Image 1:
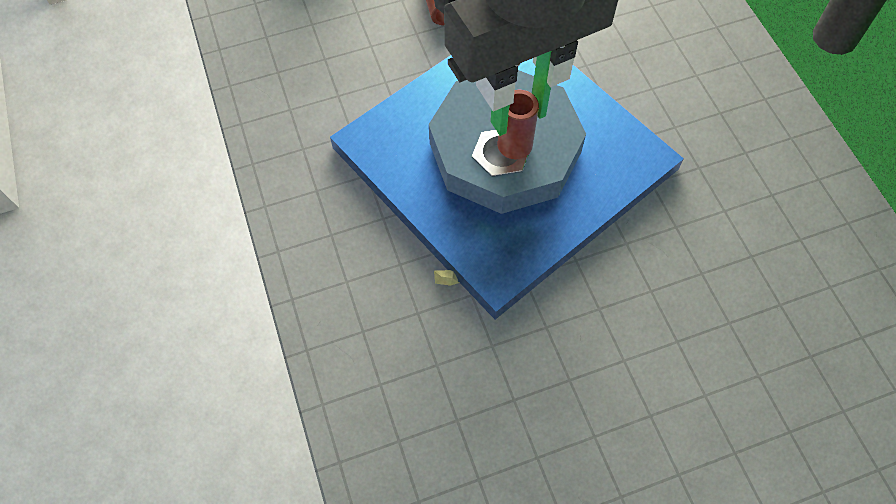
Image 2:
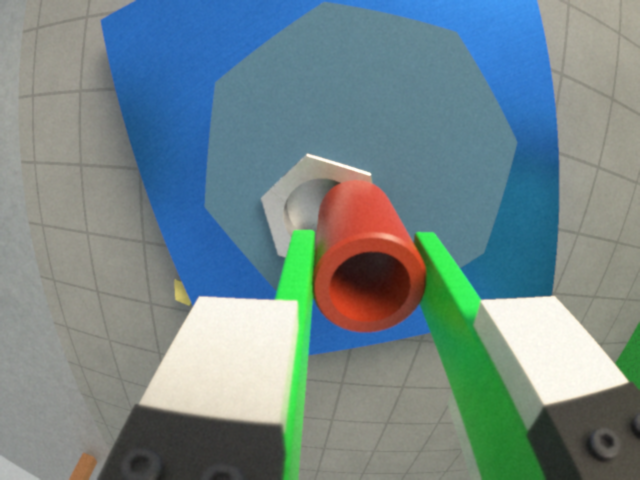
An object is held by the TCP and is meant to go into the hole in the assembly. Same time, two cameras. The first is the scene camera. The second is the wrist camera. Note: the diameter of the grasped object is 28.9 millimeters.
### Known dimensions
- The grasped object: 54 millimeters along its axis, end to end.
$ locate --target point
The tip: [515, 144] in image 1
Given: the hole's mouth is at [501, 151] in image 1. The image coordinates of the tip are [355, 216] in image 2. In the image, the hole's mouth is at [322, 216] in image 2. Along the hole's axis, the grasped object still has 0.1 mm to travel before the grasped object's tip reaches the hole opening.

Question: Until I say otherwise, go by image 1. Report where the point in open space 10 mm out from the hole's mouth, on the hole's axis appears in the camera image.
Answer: [502, 144]
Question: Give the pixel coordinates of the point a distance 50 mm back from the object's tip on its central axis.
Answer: [519, 107]
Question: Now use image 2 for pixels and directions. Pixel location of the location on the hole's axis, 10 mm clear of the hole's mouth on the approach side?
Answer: [321, 225]
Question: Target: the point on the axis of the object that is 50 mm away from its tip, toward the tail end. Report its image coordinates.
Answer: [368, 281]
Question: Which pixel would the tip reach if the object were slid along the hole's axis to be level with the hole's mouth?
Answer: [355, 216]
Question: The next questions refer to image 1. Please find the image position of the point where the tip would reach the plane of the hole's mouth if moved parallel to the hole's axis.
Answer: [515, 144]
